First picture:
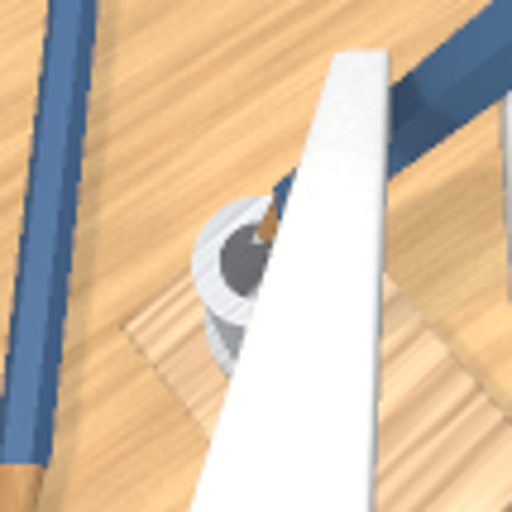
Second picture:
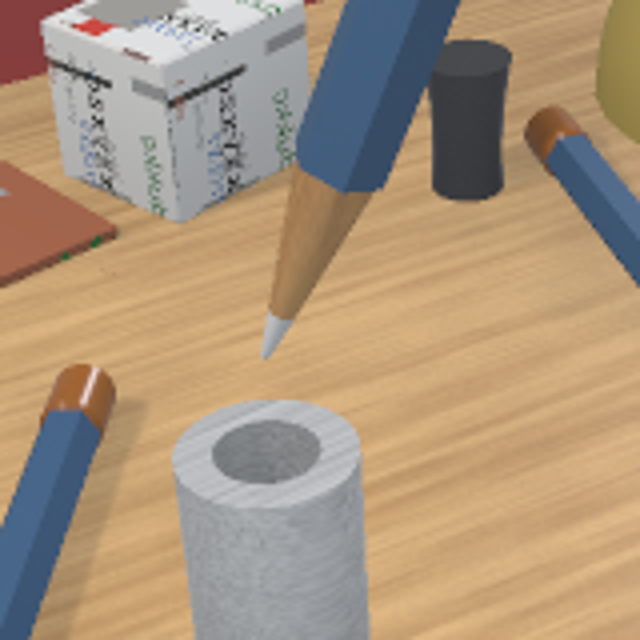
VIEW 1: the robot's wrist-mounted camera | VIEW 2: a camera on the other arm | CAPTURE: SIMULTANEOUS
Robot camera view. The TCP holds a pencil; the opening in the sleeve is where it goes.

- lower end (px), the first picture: [255, 240]
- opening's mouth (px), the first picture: [257, 260]
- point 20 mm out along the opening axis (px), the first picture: [243, 219]
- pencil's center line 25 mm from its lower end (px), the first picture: [318, 190]
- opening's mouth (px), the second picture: [266, 451]
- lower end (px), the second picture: [264, 356]
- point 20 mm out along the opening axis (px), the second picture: [249, 258]
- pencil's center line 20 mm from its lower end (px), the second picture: [339, 164]
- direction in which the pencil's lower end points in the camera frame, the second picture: [-0.33, 0.70, 0.64]
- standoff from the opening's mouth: 10.3 mm
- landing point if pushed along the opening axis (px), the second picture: [273, 452]
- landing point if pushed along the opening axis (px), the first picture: [261, 261]
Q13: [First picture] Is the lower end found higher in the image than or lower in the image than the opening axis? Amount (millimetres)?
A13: 0.1 mm lower
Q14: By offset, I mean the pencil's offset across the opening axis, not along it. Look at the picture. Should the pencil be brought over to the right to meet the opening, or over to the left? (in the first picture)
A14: left
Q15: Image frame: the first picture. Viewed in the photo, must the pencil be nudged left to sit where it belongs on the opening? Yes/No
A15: Yes
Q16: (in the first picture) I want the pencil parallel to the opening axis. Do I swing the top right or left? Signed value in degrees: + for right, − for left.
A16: -22
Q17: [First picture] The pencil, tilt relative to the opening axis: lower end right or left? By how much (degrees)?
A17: 22 degrees left
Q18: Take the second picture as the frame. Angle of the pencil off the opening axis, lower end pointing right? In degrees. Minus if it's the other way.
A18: -21
